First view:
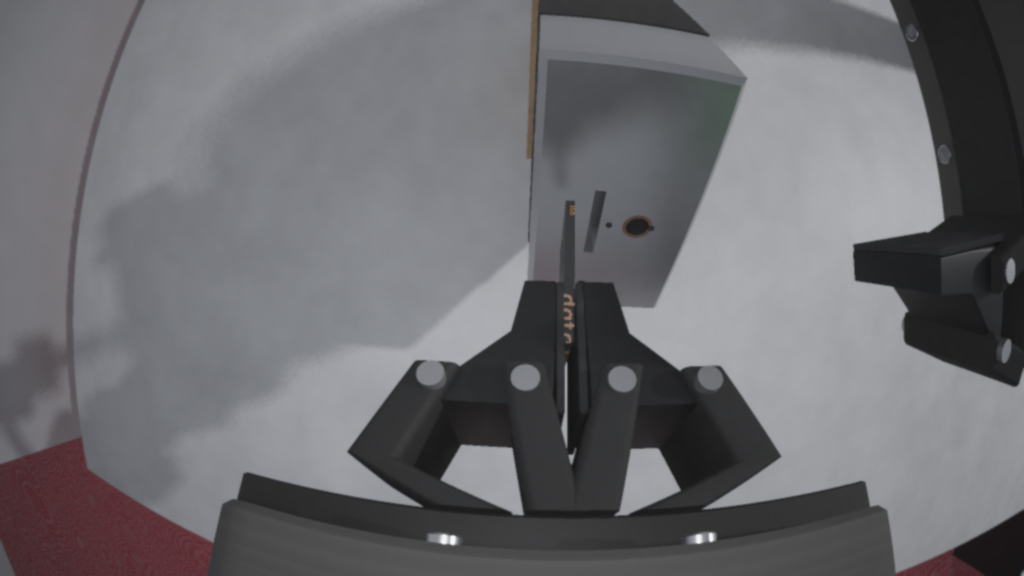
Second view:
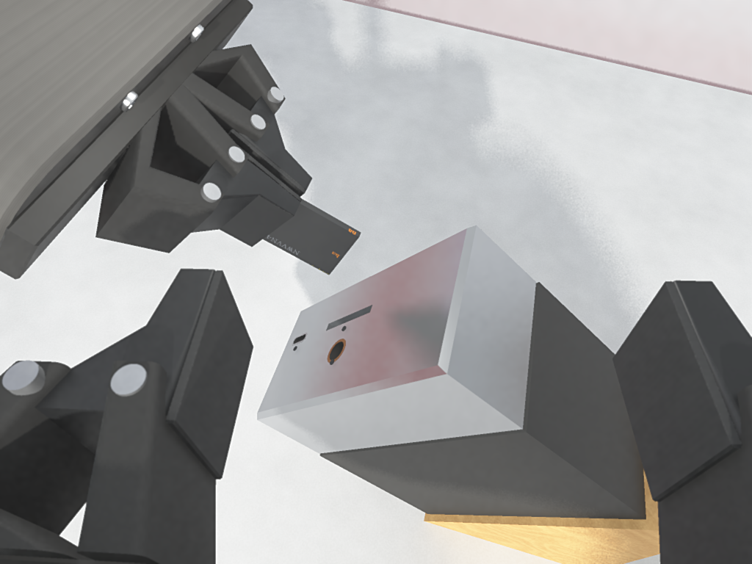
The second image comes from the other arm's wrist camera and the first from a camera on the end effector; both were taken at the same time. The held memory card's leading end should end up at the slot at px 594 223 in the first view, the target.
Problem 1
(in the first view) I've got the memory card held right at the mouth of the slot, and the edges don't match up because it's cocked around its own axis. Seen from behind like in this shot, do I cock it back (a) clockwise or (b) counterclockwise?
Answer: a

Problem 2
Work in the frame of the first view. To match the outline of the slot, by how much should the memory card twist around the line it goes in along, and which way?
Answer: Clockwise, 2°.

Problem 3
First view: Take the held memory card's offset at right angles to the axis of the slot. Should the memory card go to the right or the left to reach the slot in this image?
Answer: The right

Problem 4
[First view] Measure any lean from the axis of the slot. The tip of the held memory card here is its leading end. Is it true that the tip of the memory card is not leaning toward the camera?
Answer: No

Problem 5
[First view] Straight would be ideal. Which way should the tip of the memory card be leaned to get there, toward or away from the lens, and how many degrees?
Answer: Away from the lens, 14°

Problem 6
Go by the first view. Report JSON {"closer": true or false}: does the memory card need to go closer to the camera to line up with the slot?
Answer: {"closer": false}

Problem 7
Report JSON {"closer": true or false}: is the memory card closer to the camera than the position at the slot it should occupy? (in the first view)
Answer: {"closer": true}

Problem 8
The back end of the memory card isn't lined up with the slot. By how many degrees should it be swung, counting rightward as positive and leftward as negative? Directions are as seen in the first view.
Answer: +4°

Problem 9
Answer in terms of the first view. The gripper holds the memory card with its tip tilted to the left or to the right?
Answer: The tip is tilted to the right.

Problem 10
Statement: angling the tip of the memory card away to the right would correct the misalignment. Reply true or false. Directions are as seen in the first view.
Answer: false
